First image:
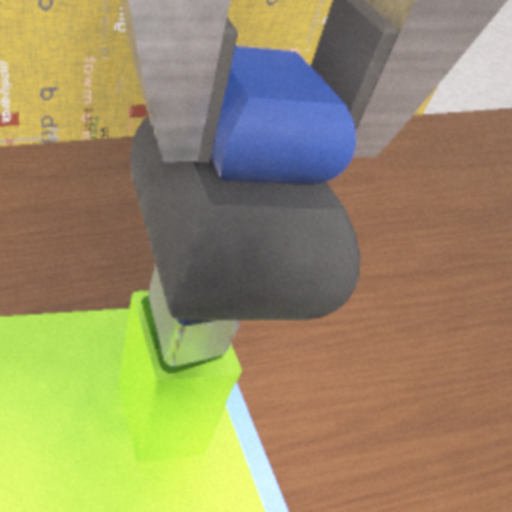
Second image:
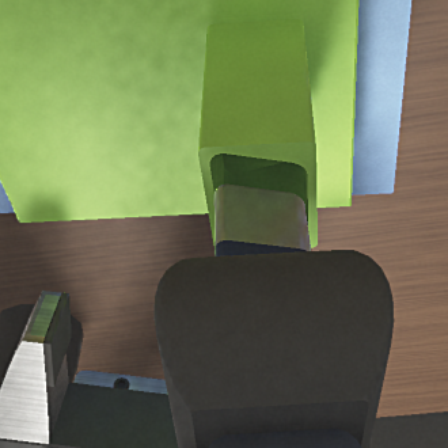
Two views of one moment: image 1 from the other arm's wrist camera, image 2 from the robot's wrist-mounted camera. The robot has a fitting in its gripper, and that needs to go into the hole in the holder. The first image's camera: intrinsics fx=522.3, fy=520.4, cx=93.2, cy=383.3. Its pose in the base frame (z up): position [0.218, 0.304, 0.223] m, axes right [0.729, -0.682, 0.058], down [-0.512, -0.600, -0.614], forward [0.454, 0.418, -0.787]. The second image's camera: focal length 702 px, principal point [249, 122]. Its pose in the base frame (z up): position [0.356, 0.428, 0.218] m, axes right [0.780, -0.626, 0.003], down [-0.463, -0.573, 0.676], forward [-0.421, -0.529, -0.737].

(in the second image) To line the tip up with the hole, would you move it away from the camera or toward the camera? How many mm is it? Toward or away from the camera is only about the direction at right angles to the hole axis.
3 mm toward
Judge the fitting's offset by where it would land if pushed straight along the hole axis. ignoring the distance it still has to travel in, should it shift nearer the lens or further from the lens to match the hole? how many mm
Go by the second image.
nearer the lens, 3 mm
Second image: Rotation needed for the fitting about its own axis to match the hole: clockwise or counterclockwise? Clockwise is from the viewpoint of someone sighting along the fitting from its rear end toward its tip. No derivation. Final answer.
counterclockwise
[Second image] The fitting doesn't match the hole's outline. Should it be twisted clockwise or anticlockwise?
anticlockwise
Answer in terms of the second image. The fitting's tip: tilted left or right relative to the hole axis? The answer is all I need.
left
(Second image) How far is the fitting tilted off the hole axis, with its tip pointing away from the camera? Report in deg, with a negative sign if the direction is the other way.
+1
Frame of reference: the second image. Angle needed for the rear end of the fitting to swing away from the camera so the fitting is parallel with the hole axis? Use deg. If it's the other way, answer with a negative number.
+1
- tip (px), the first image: [187, 328]
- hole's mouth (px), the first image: [183, 330]
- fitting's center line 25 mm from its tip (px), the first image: [218, 237]
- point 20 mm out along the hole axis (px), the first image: [202, 264]
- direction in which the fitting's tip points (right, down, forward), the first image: [-0.11, 0.63, 0.77]
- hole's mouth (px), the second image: [261, 201]
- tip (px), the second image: [259, 227]
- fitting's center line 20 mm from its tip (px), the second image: [267, 323]
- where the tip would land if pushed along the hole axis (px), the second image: [259, 211]
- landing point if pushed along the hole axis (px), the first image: [184, 339]
